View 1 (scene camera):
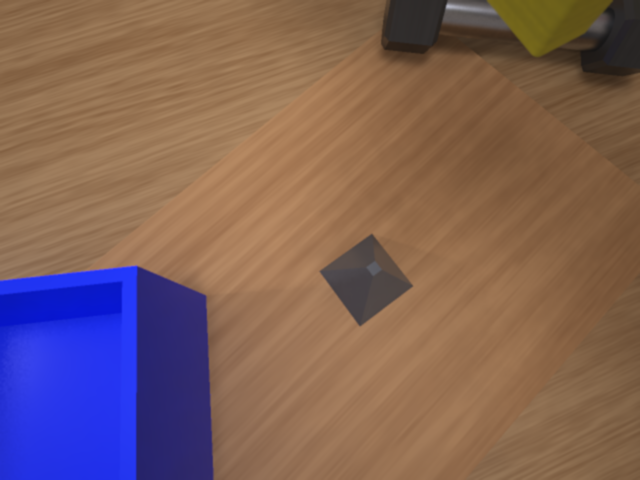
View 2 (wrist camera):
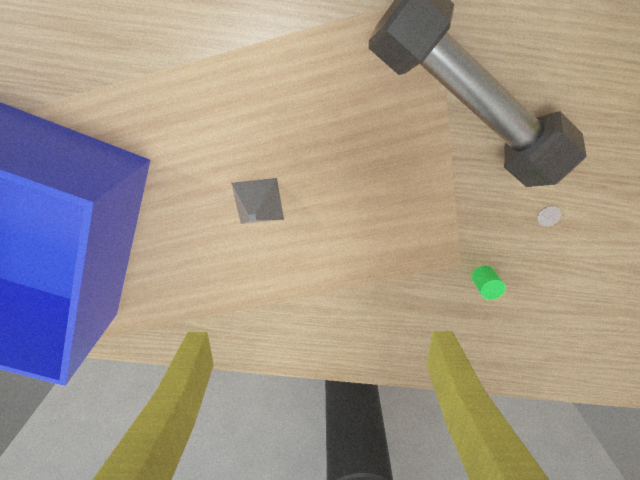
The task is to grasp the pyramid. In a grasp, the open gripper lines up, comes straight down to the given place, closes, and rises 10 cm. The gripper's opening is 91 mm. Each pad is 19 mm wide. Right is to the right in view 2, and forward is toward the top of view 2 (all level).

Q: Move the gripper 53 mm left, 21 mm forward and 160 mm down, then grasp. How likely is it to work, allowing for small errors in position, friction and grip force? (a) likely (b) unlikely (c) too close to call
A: b

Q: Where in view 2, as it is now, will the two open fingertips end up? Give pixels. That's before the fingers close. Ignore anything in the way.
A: (189, 174) and (309, 174)

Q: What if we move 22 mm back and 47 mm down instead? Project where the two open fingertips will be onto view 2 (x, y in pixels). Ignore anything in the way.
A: (237, 317) and (402, 316)

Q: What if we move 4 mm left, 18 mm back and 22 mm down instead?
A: (219, 343) and (404, 343)

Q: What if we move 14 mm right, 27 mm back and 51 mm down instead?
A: (264, 319) and (424, 318)

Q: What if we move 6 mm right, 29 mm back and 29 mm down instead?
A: (244, 349) and (419, 349)

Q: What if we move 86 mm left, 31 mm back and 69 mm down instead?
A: (107, 304) and (254, 304)

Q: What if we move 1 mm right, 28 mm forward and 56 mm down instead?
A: (233, 229) and (410, 228)

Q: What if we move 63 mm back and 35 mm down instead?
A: (241, 386) and (398, 385)

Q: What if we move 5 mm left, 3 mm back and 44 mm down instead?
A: (223, 292) and (397, 292)
